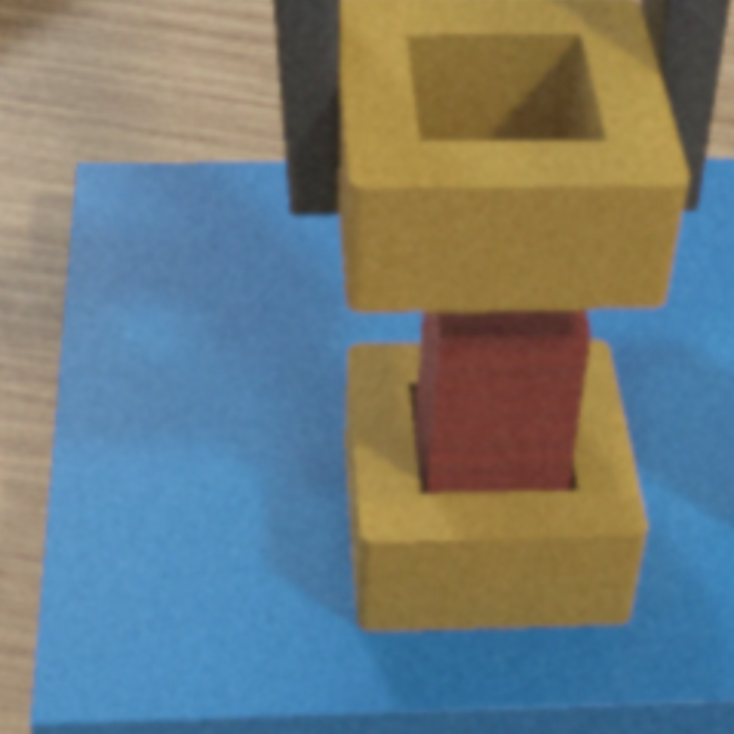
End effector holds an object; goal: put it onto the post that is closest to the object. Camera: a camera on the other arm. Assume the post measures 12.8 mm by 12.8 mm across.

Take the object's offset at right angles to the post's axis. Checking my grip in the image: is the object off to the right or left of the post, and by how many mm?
Left, 2.0 mm
